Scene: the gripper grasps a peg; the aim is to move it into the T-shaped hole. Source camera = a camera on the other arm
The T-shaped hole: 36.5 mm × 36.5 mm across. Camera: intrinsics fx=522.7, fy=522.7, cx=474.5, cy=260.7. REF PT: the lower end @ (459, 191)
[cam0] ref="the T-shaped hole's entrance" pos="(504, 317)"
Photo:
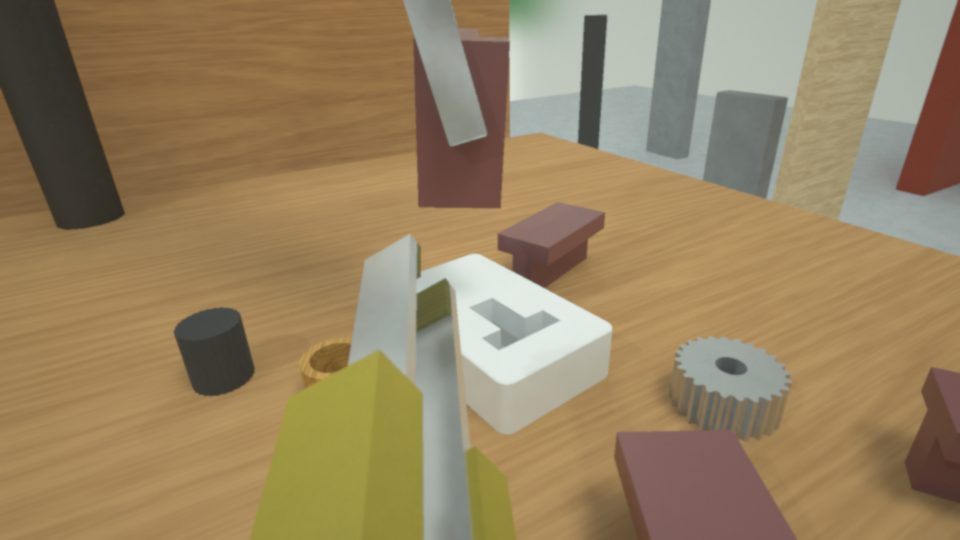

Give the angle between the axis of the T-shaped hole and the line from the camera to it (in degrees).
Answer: 58 degrees

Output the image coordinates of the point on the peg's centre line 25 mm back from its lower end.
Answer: (460, 138)

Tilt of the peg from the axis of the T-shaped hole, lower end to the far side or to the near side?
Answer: far side

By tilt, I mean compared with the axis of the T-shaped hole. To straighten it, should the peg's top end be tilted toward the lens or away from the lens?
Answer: Away from the lens, 5 degrees.

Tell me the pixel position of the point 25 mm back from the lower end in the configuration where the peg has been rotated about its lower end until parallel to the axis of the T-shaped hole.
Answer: (456, 137)

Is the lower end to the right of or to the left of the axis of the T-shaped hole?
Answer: left

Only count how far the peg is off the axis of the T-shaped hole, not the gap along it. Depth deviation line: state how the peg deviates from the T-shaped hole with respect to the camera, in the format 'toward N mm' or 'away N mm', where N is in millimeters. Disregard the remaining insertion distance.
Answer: away 24 mm

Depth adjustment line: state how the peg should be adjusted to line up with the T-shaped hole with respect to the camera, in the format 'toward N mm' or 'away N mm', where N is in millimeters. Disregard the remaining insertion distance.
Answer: toward 24 mm

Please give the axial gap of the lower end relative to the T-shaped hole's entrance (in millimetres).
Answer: 54 mm

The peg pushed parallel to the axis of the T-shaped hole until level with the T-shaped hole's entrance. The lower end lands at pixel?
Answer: (464, 293)

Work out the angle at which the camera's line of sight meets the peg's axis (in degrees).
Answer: 67 degrees

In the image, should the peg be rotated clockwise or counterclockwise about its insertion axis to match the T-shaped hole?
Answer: counterclockwise

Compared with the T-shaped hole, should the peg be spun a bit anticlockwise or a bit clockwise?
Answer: anticlockwise

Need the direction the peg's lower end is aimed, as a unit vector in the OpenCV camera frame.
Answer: [-0.03, 0.86, 0.51]
